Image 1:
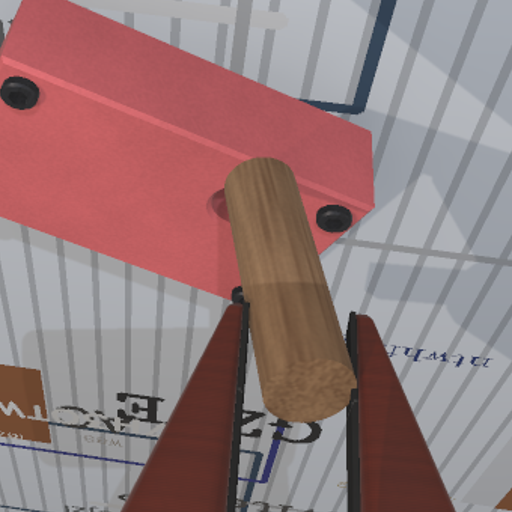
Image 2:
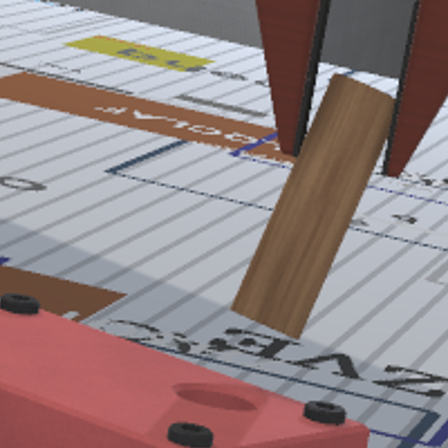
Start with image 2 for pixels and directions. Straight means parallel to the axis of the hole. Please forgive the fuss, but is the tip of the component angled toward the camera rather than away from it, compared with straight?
Yes
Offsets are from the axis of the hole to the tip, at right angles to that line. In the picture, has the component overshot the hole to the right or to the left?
It has overshot to the right.
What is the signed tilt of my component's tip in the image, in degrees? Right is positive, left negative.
-13°
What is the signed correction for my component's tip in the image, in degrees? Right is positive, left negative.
13°
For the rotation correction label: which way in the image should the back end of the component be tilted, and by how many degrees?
Left, 13°
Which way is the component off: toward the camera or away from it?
Away from the camera, 18.5 mm.
